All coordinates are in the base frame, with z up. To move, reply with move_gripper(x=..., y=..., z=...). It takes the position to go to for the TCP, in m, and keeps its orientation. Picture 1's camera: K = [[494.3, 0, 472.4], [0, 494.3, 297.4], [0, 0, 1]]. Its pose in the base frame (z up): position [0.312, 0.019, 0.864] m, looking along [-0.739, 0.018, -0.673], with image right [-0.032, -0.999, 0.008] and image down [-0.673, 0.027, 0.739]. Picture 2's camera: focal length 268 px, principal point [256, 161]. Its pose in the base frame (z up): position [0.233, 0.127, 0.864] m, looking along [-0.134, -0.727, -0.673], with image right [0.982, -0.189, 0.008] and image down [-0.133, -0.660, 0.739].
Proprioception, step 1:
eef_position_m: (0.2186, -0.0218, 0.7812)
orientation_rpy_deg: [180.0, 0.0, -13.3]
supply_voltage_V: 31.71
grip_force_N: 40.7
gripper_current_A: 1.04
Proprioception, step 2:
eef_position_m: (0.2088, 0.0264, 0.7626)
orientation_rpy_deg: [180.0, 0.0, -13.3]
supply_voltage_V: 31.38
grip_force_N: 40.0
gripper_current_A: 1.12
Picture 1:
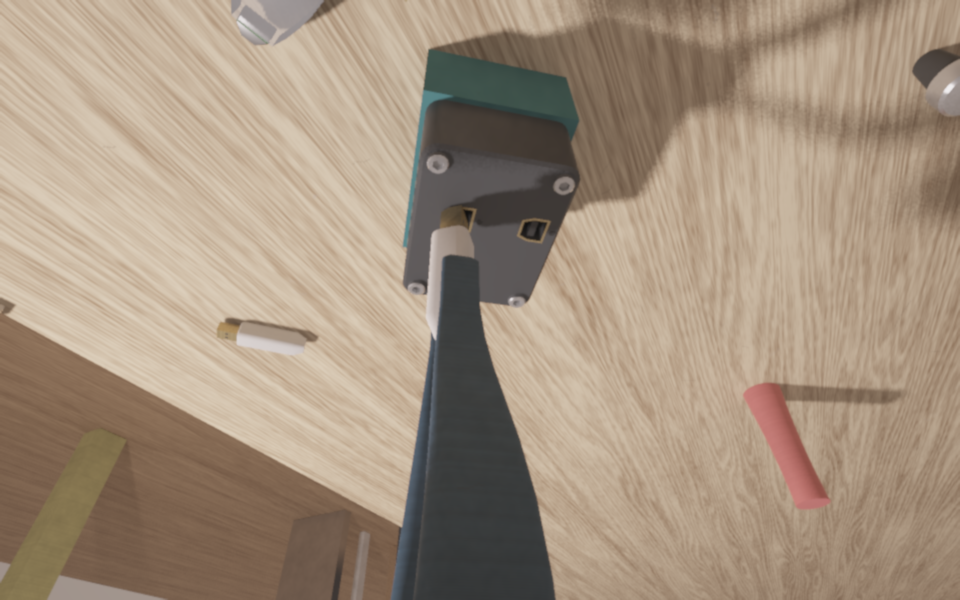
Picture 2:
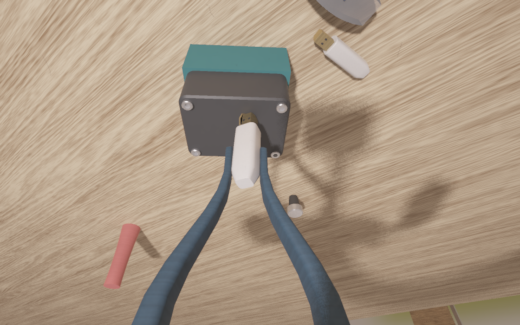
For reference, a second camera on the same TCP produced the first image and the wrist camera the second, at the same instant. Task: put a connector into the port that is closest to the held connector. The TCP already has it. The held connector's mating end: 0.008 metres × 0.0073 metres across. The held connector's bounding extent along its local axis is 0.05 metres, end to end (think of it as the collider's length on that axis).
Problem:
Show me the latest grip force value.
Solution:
40.0 N
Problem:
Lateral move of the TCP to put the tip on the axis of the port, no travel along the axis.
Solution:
move_gripper(x=0.2070, y=0.0247, z=0.7626)
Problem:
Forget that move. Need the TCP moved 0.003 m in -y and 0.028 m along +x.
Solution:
move_gripper(x=0.2368, y=0.0234, z=0.7626)
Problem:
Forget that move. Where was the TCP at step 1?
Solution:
(0.2186, -0.0218, 0.7812)
